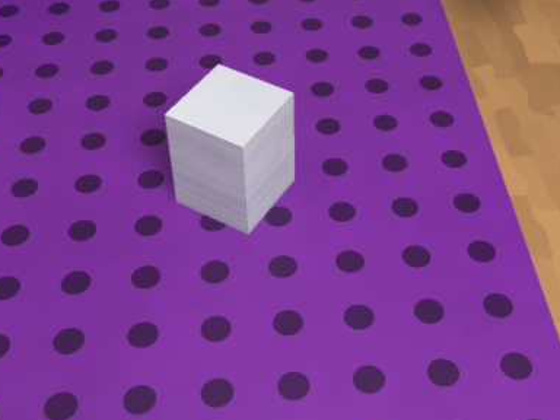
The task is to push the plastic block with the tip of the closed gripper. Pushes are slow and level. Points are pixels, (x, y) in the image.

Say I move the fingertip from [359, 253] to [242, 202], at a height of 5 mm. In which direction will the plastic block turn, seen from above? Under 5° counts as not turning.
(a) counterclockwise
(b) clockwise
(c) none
b
